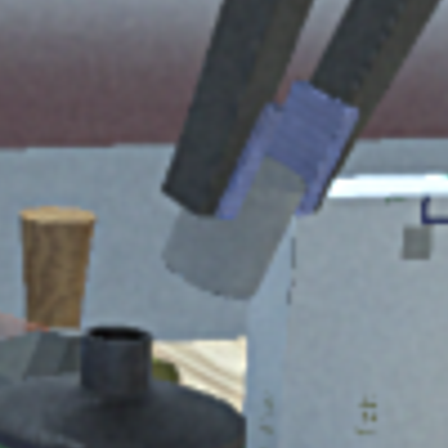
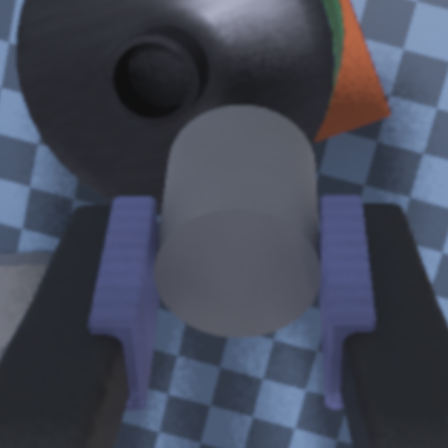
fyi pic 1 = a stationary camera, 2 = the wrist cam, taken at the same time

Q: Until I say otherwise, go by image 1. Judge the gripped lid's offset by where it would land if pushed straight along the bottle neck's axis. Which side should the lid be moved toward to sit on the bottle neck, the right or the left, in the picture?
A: left
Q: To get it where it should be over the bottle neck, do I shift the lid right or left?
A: left
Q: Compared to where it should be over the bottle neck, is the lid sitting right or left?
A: right
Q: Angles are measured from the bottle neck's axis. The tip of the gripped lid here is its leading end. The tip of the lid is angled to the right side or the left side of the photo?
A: It is angled to the left side.
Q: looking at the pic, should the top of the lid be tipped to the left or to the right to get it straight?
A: left
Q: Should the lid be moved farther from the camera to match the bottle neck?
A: No
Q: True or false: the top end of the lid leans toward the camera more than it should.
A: True
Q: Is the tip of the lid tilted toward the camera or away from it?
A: away
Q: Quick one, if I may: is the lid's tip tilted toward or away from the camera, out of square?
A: Away
